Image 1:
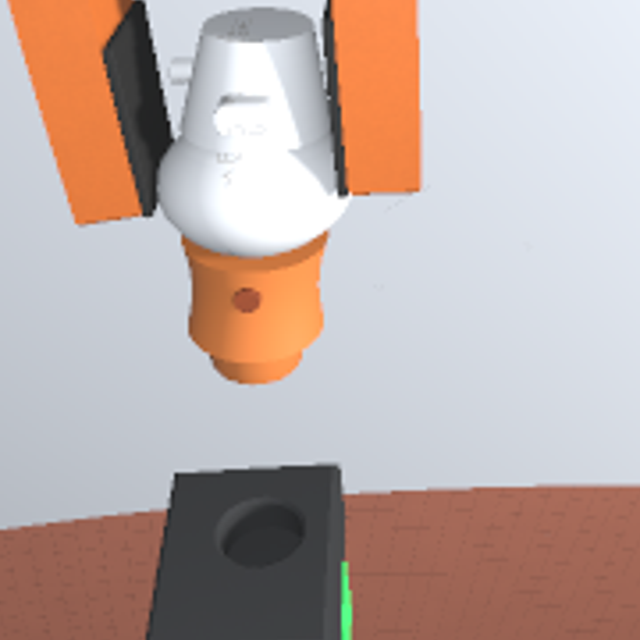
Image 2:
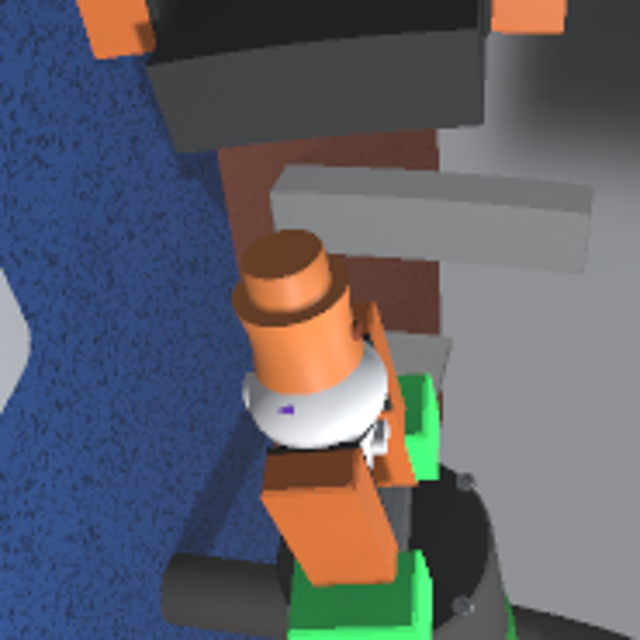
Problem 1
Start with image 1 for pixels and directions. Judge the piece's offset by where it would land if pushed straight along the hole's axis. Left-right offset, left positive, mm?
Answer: -5 mm
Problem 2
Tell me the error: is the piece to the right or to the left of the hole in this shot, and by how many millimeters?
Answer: To the right, 5 millimeters
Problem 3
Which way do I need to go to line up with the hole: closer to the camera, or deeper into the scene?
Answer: Closer to the camera.
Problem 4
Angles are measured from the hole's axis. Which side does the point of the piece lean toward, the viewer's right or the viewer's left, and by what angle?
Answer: The viewer's left, 7°
